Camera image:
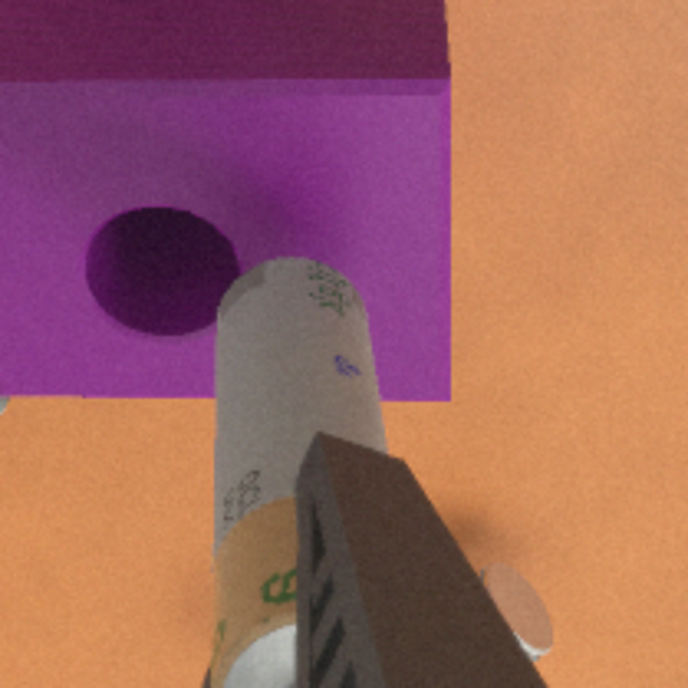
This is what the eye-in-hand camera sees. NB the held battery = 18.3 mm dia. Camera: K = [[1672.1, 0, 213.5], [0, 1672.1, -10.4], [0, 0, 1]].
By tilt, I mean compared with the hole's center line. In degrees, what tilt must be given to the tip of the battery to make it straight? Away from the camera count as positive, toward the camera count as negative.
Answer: -9°
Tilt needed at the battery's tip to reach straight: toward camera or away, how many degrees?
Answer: Toward, 9°
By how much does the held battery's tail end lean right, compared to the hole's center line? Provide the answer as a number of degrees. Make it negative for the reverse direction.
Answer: 4
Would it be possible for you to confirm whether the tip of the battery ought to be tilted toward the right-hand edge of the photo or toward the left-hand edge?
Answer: It ought to be tilted toward the right-hand edge.
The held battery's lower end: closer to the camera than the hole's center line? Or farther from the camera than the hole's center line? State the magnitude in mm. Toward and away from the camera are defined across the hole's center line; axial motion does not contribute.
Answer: 4.5 mm closer
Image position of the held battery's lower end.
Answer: (291, 323)
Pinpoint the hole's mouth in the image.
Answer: (161, 276)
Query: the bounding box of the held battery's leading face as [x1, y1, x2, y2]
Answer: [217, 256, 366, 389]
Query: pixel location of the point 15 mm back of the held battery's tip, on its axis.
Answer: (296, 389)
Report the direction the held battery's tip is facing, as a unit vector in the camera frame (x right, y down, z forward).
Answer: [0.01, -0.30, 0.95]
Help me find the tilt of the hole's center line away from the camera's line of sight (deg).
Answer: 36
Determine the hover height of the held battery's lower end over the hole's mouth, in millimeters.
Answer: 12.0
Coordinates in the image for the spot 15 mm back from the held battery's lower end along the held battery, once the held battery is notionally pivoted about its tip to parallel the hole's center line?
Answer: (285, 405)
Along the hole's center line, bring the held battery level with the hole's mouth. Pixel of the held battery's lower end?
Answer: (296, 266)
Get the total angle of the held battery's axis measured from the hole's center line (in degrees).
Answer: 9
